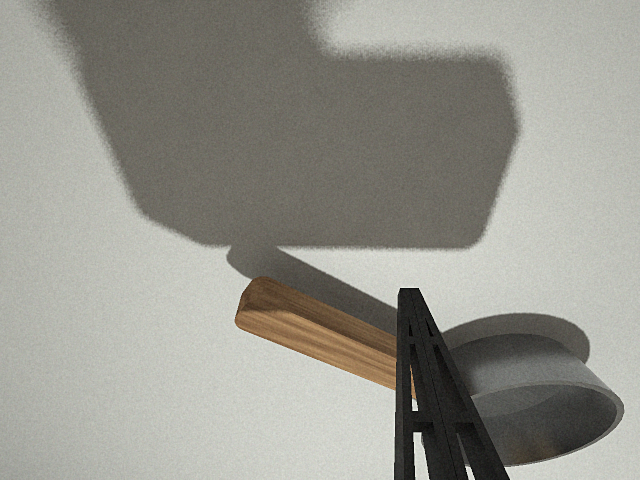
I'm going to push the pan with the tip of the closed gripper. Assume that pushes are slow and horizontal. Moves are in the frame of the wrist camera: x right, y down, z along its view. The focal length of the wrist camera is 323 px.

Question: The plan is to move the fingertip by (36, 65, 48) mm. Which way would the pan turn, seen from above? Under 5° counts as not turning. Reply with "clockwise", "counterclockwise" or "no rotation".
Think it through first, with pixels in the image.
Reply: The push goes from (408, 291) to (448, 392).
In the image, it goes mostly down.
The center of mass is at (486, 390). Projected to the push's height, it's at (493, 408).
The push's line passes left of the center of mass.
Pushing down, left of the center of mass, turns it counterclockwise.
Answer: counterclockwise

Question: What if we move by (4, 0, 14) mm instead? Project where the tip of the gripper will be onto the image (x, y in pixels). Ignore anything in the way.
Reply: (409, 287)
